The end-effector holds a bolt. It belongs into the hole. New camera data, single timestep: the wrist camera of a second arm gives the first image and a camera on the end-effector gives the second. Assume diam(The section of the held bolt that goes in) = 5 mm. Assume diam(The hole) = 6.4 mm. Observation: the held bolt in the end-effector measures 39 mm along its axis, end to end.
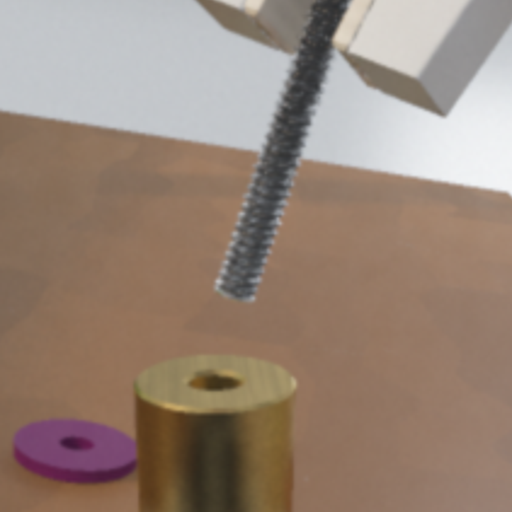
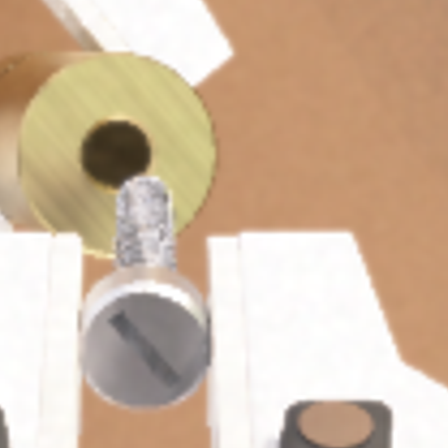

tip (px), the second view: (144, 201)
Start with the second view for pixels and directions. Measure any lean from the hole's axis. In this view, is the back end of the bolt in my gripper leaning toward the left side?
Yes
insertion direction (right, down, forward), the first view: [0.00, 0.89, 0.46]
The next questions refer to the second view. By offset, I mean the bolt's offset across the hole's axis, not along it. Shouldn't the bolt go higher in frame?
Yes
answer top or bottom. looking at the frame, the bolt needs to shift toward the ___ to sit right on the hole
top
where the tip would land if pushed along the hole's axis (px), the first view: (233, 371)
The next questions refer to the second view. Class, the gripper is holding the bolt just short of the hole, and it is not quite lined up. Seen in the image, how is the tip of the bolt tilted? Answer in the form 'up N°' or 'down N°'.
up 11.1°
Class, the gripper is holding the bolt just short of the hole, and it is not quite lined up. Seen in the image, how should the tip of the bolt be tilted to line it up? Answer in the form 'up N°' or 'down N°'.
down 11.1°
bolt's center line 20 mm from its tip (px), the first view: (290, 124)
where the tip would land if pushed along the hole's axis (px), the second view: (120, 194)
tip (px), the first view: (233, 295)
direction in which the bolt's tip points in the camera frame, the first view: [-0.31, 0.85, 0.44]
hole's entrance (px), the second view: (119, 154)
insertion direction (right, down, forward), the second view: [-0.24, -0.04, 0.97]
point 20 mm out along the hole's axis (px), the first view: (214, 208)
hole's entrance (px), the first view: (214, 380)
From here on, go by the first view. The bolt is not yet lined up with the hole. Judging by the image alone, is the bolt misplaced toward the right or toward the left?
Toward the right
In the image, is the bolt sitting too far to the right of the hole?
Yes
